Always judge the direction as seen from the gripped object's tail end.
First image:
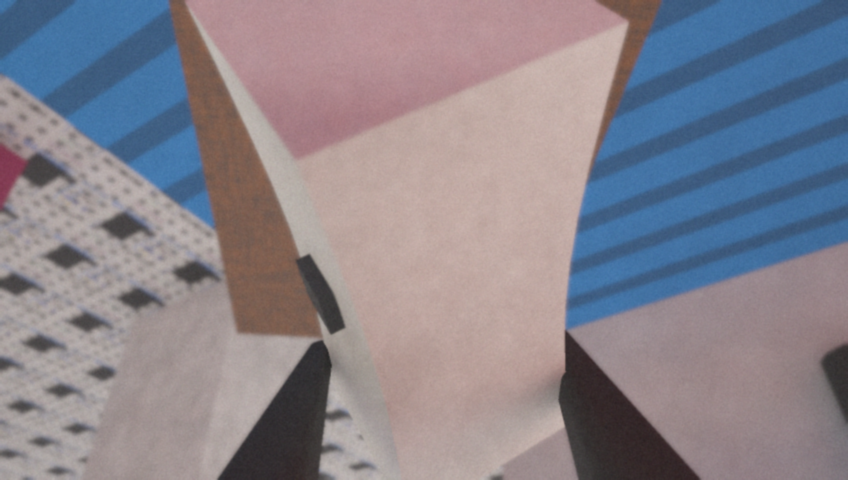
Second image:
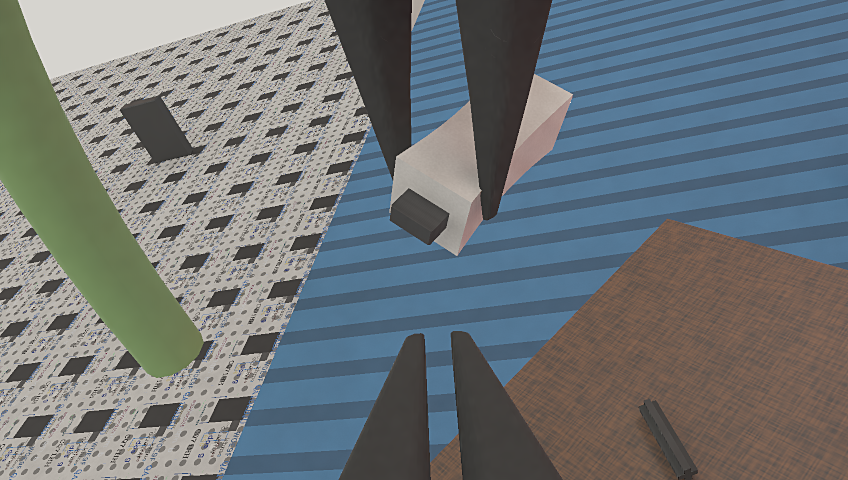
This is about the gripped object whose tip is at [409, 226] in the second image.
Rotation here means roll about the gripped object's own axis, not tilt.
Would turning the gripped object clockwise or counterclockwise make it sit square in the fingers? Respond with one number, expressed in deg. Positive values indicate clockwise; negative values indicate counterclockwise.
+27
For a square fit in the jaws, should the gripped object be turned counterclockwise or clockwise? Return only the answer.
clockwise
